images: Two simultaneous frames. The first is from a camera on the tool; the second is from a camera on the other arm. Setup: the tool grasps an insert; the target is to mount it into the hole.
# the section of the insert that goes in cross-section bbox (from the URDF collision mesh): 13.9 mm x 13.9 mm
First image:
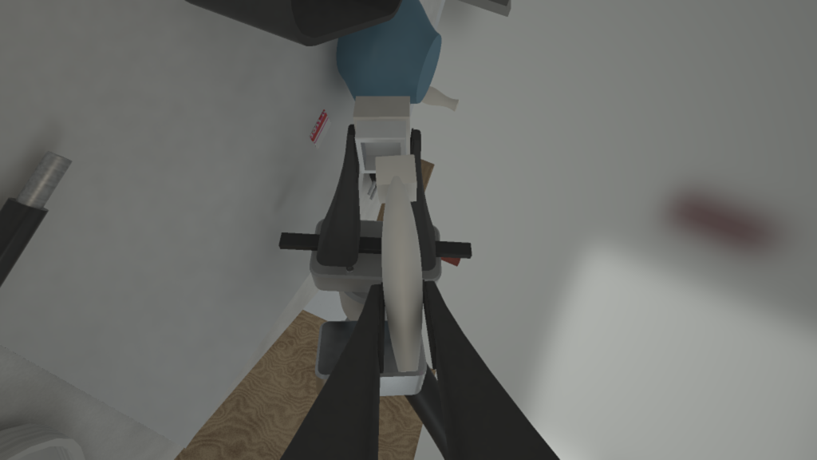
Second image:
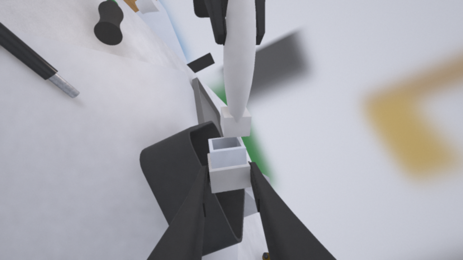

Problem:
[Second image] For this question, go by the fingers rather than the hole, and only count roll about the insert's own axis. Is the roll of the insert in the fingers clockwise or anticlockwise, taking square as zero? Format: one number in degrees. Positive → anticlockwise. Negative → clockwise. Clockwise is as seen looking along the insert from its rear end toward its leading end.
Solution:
1

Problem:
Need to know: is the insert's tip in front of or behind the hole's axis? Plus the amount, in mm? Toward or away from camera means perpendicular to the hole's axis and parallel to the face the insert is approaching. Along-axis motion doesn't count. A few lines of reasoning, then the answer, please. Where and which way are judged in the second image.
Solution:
The second image: leading end at x=234, y=130, hole at x=225, y=142
The first image: leading end at x=395, y=165, hole at x=381, y=157
Let g be the gap along the axis, d the offset away from the second image's camera, and s the offset to the right in the second image
s ≈ 5.3 mm
In the second image it looks 6.2 mm out along the axis: 0.92 g + 0.39 d - 0.01 s = 6.2
In the first image it looks 2.7 mm out along the axis: 0.7 g - 0.72 d + 0.01 s = 2.7
Solving: g = 5.9 mm, d = 2.1 mm
Final answer: Behind, 2.1 mm

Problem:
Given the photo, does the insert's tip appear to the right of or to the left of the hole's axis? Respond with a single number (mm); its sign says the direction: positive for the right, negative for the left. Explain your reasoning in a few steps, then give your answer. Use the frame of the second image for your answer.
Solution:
Leading end at x=234, y=130, hole at x=225, y=142
Gap along the axis ≈ 5.9 mm
Pushed straight in, it lands at x=235, y=140
Its miss has a component of 9.5 px to the right
Scale that way ≈ 1.78 px/mm
Offset = 9.5 / 1.78 = 5.3 mm
Final answer: 5.3

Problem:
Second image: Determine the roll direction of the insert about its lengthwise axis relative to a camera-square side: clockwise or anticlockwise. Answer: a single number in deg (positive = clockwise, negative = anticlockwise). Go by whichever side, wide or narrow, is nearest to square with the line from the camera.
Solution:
-12

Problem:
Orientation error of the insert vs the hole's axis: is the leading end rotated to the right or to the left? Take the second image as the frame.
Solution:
Left

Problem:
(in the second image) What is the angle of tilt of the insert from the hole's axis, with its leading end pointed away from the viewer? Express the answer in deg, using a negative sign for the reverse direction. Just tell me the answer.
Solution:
11
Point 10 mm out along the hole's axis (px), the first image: x=380, y=176
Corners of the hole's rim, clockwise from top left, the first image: x=360, y=142, x=400, y=142, x=401, y=170, x=364, y=170
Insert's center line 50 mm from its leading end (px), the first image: x=403, y=299
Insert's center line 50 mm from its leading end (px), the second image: x=239, y=30
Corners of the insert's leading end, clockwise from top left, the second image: x=221, y=125, x=243, y=124, x=248, y=136, x=224, y=137
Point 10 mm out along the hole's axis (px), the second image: x=224, y=125
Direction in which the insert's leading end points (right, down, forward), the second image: [-0.03, 0.88, 0.48]
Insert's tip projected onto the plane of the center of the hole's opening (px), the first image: x=396, y=154

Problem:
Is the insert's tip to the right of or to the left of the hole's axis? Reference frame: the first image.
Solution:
Right
